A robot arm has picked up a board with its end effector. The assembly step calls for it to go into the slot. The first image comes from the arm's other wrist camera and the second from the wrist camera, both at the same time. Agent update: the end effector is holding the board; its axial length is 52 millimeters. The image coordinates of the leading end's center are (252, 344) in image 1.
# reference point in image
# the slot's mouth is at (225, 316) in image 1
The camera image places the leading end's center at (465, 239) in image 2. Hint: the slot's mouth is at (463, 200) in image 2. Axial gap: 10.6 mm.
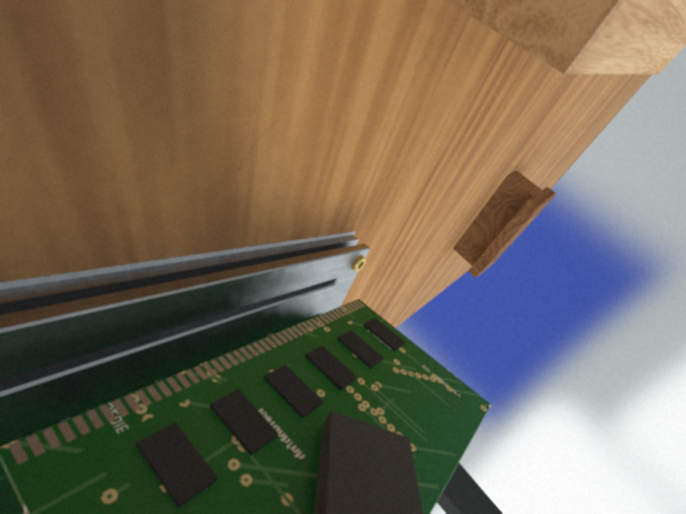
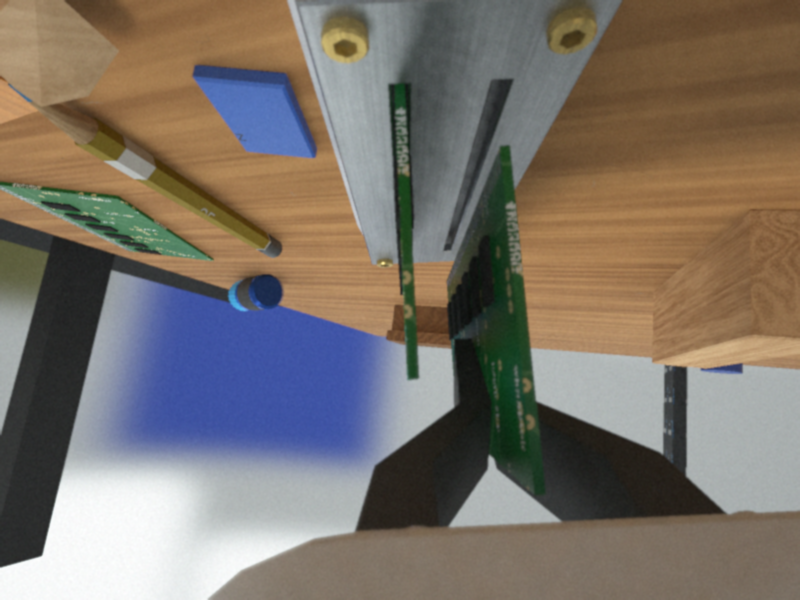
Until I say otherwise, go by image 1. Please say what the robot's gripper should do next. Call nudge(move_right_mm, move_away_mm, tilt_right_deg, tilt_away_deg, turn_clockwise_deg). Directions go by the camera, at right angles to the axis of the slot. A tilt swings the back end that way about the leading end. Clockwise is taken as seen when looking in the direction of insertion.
nudge(-0.1, -0.4, 0, 0, 0)
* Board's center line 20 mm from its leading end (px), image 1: (309, 401)
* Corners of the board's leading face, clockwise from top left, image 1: (19, 438), (354, 300), (352, 303), (18, 445)
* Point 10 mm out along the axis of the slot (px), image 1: (250, 342)
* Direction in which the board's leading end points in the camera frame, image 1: [-0.73, -0.55, 0.40]
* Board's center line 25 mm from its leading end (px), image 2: (473, 334)
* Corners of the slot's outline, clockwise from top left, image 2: (491, 86), (508, 86), (451, 250), (444, 251)
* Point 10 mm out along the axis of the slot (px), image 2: (466, 236)
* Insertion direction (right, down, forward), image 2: [-0.05, -0.98, 0.18]
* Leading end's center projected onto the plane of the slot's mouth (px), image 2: (462, 201)
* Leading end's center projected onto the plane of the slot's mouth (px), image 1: (226, 317)
